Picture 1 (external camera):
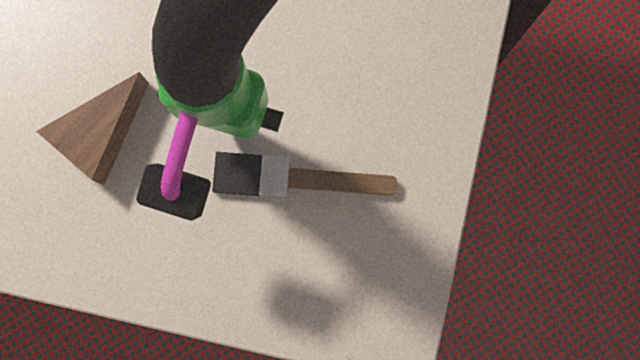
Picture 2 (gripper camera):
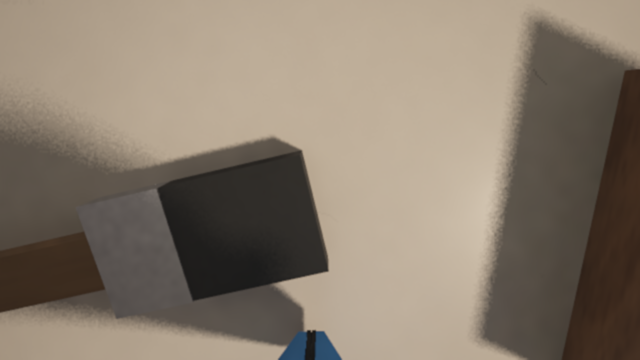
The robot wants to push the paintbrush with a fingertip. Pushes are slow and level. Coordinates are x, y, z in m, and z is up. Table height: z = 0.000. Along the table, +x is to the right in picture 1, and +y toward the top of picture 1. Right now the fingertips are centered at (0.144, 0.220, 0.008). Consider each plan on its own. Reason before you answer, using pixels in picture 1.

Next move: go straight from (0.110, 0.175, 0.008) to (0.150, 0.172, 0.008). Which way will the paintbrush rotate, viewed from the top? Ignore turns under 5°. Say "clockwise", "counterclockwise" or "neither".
Center of mass: (290, 177)
Path: (195, 170) to (237, 173)
The line of the push goes through the center of mass.
That leaves almost no lever to turn it.
Answer: neither

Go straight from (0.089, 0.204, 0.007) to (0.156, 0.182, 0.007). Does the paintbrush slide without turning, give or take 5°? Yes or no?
Center of mass: (290, 177)
Path: (174, 140) to (243, 163)
Looking along the push, its line passes 0.001 m right of the center of mass.
That leaves almost no lever to turn it.
Answer: Yes
